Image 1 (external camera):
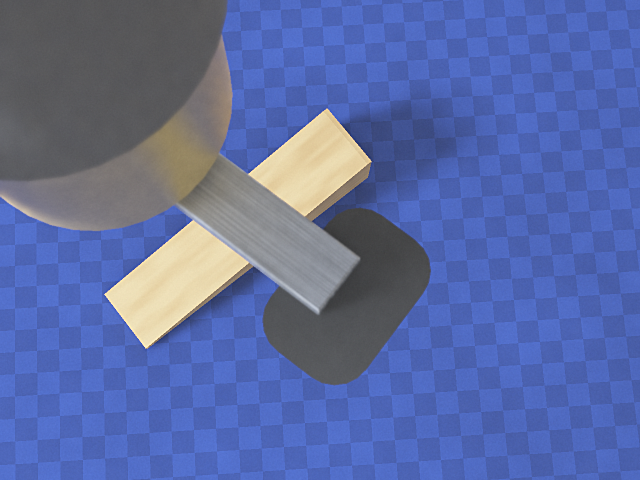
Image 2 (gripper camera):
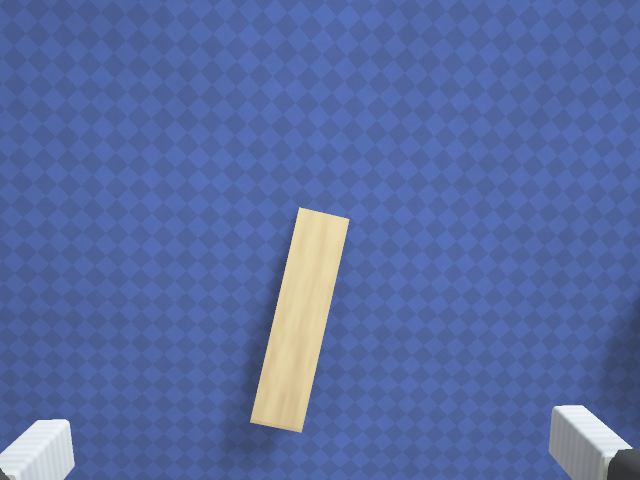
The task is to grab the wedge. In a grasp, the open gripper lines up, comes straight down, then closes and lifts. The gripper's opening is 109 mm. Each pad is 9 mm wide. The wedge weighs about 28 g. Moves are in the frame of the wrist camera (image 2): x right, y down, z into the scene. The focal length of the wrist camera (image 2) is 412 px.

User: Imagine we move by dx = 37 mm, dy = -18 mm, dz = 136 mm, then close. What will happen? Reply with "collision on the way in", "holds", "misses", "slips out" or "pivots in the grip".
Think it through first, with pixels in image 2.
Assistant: Open fingertips: (286, 290) and (480, 286)
Their height above the table: 7 mm
Way in: a finger hits the wedge at (277, 303).
Answer: collision on the way in
